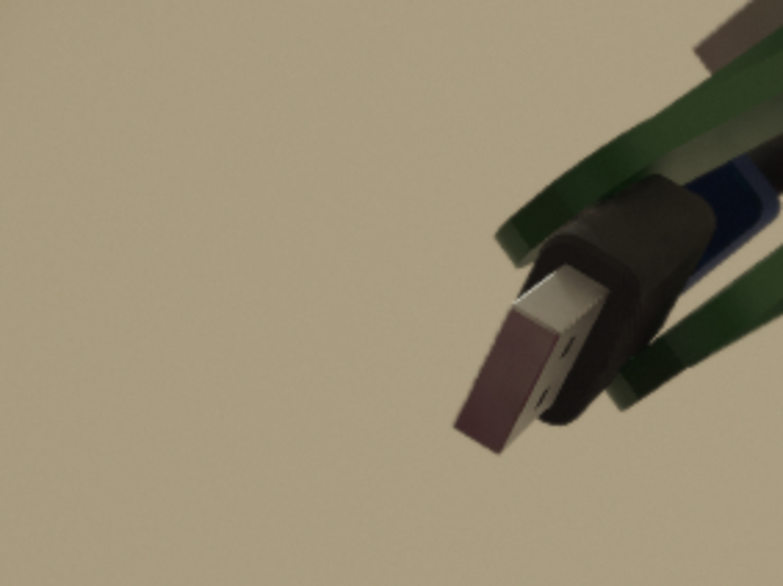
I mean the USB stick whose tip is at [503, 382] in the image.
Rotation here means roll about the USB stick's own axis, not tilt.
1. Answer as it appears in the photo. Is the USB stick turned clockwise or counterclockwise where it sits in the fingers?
counterclockwise
